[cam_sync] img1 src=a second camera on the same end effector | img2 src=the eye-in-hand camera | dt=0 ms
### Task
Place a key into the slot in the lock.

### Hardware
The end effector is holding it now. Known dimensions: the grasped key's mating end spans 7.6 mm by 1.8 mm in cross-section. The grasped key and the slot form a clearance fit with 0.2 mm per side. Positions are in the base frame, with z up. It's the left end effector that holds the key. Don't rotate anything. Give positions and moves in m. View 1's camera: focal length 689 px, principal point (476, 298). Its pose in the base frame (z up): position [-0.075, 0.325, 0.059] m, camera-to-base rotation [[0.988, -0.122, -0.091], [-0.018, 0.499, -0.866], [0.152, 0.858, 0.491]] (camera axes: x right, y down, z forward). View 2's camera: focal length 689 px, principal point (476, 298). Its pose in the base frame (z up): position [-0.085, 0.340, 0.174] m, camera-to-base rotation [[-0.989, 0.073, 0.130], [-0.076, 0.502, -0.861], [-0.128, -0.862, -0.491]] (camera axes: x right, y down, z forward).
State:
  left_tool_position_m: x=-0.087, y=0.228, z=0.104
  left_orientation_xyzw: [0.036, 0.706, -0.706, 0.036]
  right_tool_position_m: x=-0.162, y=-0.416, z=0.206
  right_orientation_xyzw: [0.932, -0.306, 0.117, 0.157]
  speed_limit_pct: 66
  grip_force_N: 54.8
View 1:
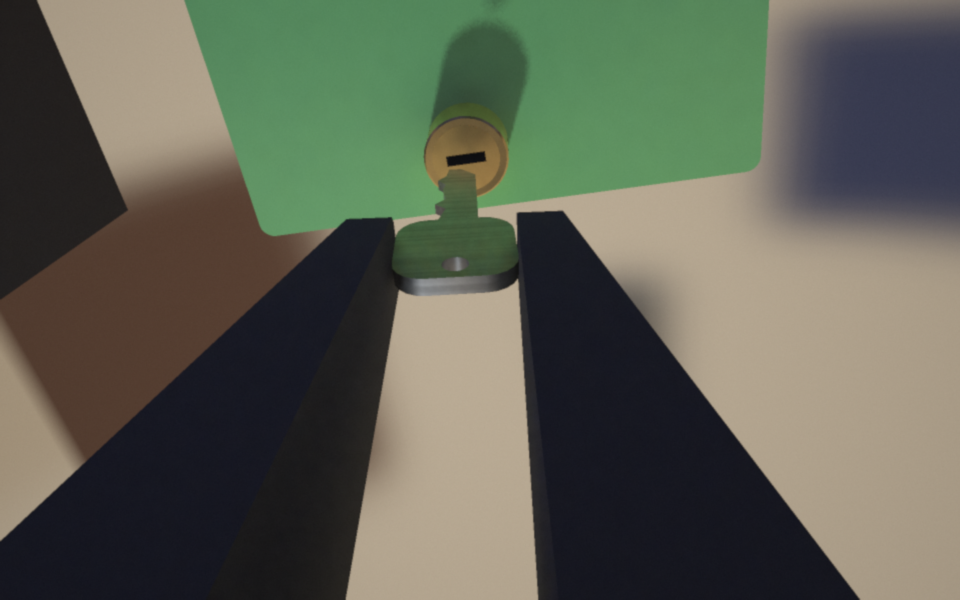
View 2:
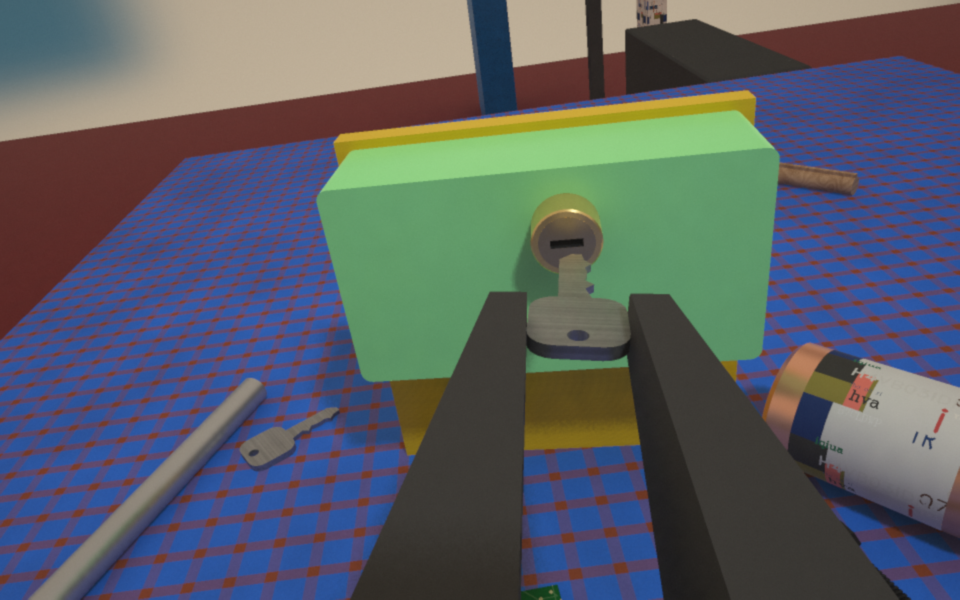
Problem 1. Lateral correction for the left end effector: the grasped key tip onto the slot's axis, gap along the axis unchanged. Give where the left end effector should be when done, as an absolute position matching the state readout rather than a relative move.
x=-0.085, y=0.228, z=0.104
